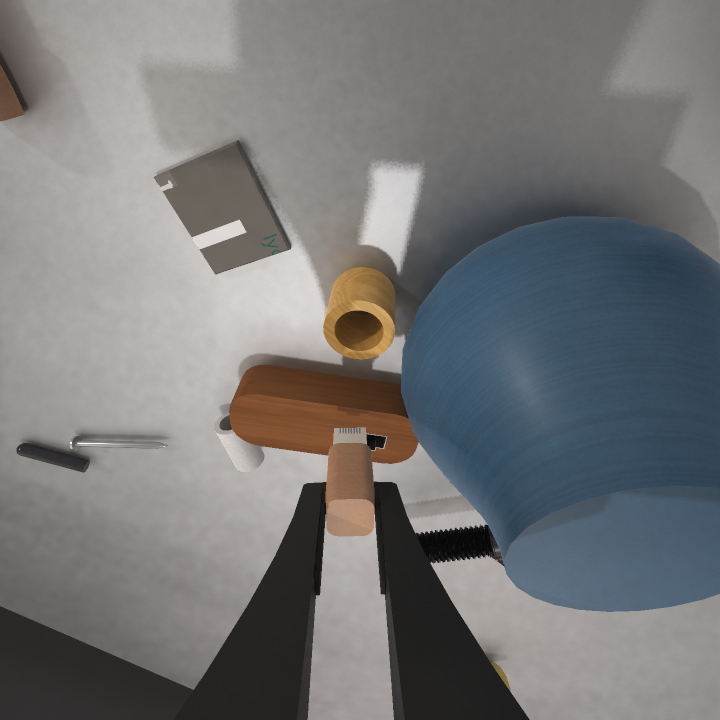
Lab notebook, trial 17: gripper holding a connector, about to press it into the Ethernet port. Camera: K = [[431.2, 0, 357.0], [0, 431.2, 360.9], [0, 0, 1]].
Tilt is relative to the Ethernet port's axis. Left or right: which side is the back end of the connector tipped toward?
Right
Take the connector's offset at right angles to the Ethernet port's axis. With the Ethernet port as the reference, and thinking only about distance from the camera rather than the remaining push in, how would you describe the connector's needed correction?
Further from the camera
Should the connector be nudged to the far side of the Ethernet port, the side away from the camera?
Yes
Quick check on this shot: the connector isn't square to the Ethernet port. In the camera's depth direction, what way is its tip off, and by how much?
Away from the camera, 16.6°
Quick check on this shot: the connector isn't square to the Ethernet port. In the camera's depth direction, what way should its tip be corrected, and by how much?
Toward the camera, 16.6°
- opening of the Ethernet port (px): x=370, y=440
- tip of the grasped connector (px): x=350, y=435
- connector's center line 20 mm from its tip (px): x=350, y=468
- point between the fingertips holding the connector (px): x=350, y=487
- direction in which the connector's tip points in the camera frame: [-0.02, -0.39, 0.92]
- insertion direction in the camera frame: [0.08, -0.63, 0.77]
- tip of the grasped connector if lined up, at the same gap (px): x=368, y=461
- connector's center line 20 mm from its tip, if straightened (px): x=344, y=481
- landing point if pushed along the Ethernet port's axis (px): x=352, y=413
